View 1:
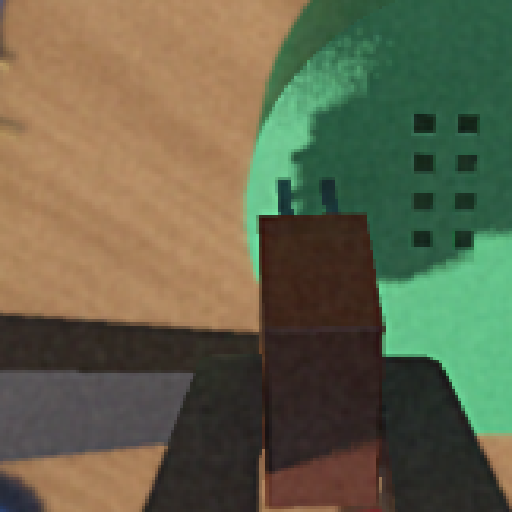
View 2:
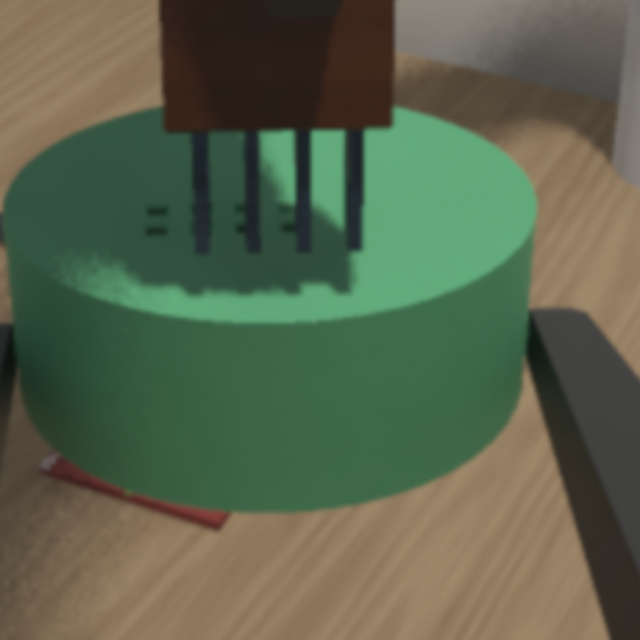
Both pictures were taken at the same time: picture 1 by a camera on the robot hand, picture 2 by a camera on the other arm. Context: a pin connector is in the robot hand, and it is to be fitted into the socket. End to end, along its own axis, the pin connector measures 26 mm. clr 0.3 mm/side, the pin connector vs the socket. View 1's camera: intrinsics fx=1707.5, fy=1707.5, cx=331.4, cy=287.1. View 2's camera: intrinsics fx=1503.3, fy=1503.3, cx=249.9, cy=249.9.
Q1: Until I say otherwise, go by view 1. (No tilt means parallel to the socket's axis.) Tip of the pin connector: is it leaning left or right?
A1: Left.
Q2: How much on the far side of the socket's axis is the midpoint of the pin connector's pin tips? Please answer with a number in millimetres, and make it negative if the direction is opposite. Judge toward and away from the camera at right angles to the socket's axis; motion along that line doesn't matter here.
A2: 4.1
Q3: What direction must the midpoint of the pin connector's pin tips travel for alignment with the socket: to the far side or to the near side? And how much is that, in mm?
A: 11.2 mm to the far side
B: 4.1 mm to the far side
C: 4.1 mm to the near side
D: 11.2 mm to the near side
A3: C
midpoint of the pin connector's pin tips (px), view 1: [305, 242]
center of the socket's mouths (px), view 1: [444, 183]
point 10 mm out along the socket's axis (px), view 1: [446, 242]
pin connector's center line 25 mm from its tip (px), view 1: [323, 417]
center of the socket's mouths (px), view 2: [224, 218]
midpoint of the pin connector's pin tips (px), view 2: [278, 241]
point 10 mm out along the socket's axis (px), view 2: [221, 97]
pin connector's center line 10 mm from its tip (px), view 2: [276, 102]
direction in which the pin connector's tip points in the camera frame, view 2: [0.02, 0.93, 0.36]
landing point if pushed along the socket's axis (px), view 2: [278, 285]
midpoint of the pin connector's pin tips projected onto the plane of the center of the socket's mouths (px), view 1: [307, 221]
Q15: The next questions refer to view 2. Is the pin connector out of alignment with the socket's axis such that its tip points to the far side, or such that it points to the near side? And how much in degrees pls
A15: near side, 6°
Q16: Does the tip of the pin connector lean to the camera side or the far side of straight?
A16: It leans to the camera side, by 6°.
